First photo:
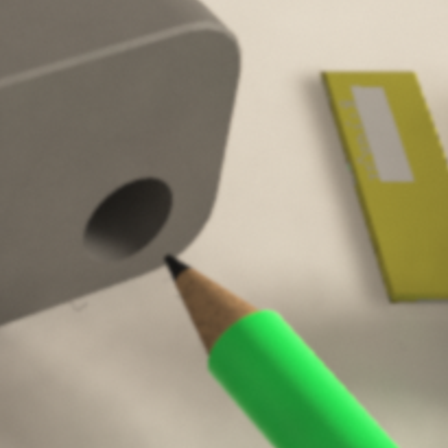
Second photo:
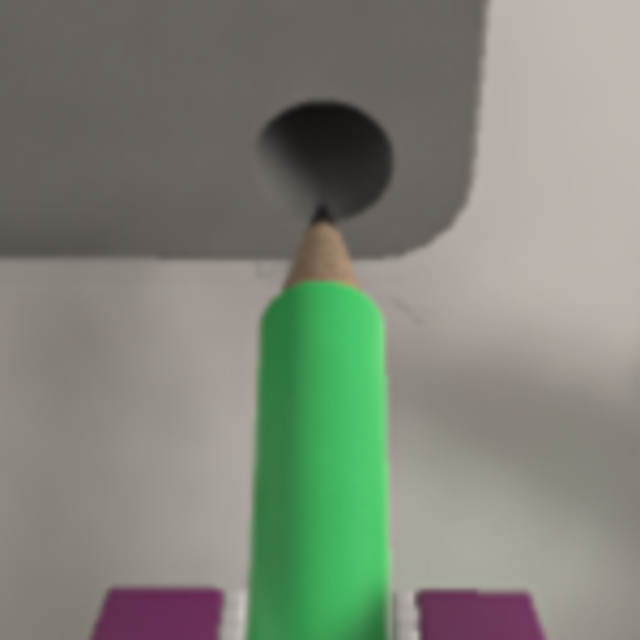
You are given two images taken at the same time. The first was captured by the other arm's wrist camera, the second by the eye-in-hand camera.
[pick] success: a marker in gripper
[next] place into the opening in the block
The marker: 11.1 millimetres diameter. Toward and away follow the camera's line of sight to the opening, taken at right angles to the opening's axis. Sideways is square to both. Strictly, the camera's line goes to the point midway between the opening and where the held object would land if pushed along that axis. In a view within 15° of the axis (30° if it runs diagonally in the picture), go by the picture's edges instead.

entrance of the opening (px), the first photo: (128, 220)
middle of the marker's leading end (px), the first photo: (167, 257)
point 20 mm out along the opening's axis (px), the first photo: (213, 316)
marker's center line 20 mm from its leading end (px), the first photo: (255, 357)
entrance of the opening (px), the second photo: (323, 163)
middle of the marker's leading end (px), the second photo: (322, 210)
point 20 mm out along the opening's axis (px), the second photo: (322, 292)
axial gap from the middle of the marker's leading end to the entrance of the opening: 9.2 mm
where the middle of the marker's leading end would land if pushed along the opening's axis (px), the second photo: (322, 152)
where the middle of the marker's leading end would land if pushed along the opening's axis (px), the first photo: (128, 214)
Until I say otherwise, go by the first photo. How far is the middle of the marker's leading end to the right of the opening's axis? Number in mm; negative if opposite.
+0.6
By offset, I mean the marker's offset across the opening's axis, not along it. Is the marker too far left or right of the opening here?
right
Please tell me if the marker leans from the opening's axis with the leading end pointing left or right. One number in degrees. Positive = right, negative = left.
0
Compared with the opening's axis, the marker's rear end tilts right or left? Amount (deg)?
0 degrees
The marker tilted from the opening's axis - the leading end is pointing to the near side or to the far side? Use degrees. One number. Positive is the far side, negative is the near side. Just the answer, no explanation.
0
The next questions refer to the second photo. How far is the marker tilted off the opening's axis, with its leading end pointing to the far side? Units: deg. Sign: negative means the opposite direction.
0
